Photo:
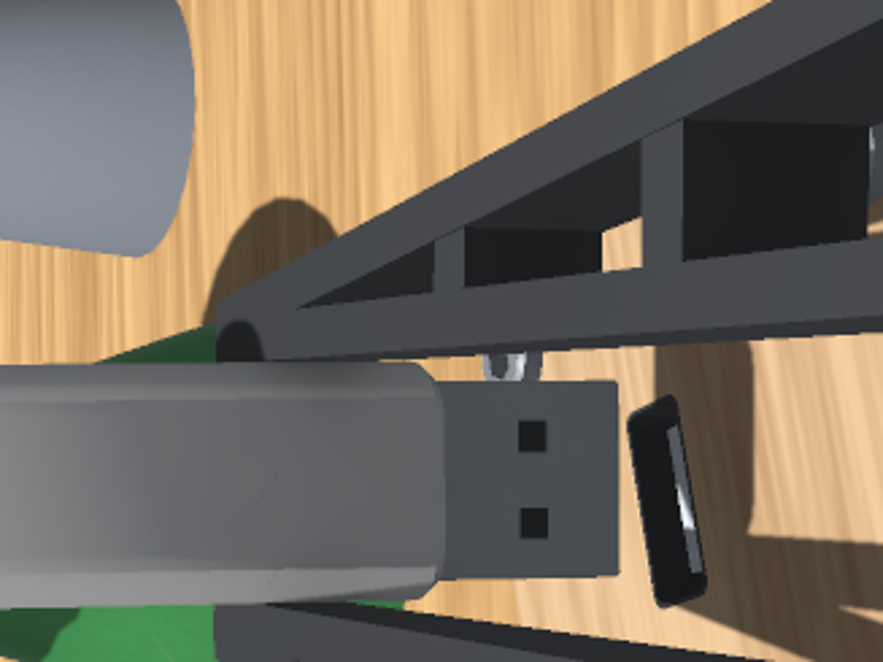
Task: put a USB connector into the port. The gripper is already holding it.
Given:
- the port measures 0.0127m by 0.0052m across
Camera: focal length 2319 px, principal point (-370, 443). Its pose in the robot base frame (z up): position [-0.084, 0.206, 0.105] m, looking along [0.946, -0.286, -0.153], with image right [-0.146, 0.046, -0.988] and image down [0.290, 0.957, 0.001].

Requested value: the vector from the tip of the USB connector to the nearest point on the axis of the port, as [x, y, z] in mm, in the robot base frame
[6.7, -0.3, 0.0]

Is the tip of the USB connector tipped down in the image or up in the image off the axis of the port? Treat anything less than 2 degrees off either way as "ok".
ok

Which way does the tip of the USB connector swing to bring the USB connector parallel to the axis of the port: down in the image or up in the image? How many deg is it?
Down, 1 degree

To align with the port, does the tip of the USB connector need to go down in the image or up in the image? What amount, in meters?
Down, 0.0015 m

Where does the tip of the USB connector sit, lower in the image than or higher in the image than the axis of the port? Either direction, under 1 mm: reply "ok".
Higher

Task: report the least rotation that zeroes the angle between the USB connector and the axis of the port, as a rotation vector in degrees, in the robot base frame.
[0, -2, 0]

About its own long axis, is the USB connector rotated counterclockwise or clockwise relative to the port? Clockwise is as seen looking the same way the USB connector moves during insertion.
Clockwise

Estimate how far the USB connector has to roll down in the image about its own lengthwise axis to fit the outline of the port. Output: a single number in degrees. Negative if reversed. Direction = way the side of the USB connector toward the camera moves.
-16

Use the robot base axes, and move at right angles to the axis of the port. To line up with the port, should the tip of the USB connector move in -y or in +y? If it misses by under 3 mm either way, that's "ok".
ok

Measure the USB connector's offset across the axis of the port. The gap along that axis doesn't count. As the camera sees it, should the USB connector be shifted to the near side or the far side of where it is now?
the far side

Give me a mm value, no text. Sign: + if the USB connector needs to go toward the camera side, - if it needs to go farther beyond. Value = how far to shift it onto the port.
-6.5

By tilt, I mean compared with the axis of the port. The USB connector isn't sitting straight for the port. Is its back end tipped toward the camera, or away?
Away
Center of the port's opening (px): (666, 502)
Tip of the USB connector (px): (602, 477)
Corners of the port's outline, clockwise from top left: (628, 419), (673, 396), (706, 589), (658, 606)
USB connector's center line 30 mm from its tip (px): (132, 484)
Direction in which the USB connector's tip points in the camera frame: [0.99, -0.01, 0.12]
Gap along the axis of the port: 0.0085 m
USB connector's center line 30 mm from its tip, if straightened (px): (138, 479)
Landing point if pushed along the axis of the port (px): (727, 477)
